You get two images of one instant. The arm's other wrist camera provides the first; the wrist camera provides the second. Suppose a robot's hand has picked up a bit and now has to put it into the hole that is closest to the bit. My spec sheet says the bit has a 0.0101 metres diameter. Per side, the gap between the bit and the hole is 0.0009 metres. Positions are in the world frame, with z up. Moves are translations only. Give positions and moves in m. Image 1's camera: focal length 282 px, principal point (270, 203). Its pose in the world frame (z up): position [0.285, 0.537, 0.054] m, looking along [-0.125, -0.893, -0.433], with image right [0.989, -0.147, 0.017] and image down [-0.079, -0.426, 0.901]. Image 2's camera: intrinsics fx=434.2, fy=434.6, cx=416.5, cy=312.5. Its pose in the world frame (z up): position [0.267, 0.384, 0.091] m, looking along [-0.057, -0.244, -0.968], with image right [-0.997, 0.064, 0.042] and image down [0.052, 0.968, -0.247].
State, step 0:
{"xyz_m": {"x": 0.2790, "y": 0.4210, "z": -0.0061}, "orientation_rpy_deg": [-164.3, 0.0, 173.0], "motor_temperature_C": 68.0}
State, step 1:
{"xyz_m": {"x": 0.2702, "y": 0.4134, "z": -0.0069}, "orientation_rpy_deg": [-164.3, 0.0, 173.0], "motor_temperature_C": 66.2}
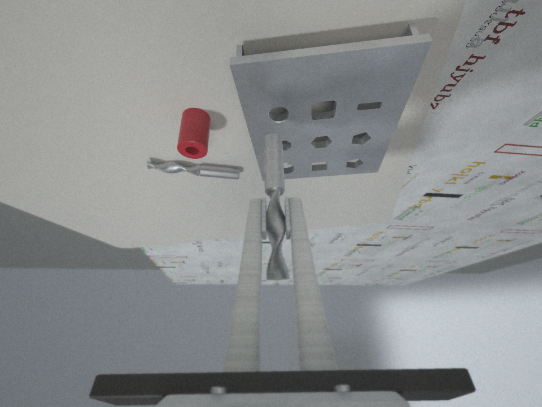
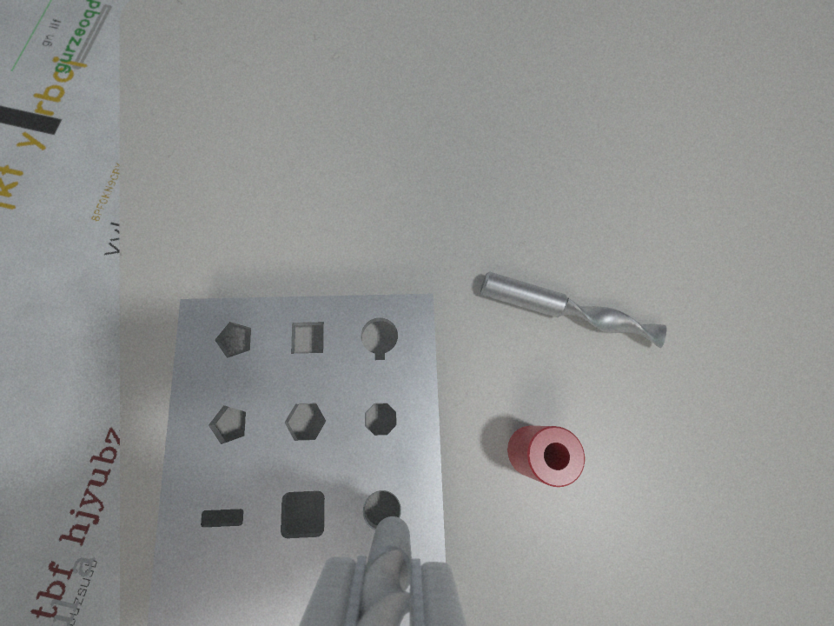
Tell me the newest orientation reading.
[-164.3, 0.0, 173.0]
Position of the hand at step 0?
{"x": 0.2790, "y": 0.4210, "z": -0.0061}
